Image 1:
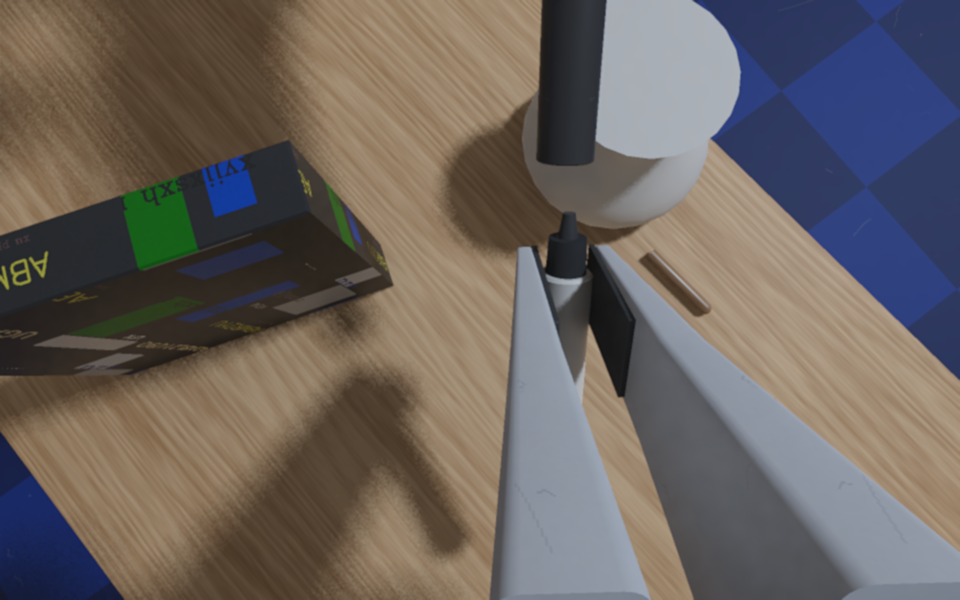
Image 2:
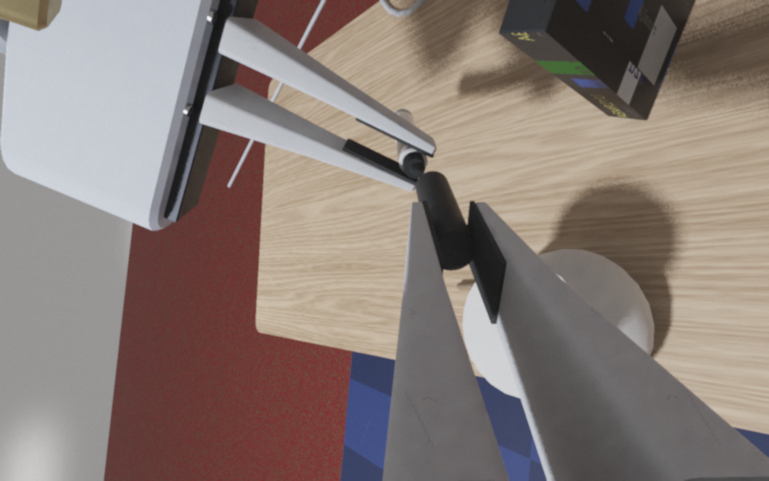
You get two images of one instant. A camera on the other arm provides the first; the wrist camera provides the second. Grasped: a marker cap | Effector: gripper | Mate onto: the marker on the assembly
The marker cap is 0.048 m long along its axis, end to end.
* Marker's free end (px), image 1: [569, 213]
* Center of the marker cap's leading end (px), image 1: [564, 161]
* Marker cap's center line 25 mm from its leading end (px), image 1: [572, 27]
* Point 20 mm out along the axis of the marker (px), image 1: [575, 111]
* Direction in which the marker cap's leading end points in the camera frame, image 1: [0.01, 0.91, 0.41]
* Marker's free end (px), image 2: [416, 173]
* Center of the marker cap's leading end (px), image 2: [432, 186]
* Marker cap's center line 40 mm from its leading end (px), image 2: [448, 238]
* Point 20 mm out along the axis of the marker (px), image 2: [421, 192]
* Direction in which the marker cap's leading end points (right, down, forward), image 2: [-0.02, -0.47, 0.88]
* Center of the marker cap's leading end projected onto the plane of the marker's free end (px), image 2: [429, 177]
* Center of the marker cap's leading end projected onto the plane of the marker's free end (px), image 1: [562, 206]
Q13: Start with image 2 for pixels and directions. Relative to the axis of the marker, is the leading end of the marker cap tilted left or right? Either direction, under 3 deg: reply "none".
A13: none
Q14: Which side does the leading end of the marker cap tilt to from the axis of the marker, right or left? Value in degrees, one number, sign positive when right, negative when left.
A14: 0
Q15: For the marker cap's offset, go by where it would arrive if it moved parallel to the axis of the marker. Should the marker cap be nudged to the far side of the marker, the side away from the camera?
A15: No
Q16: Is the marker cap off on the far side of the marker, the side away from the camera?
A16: Yes
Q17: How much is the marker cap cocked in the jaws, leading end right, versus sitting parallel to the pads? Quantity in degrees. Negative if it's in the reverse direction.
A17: 0
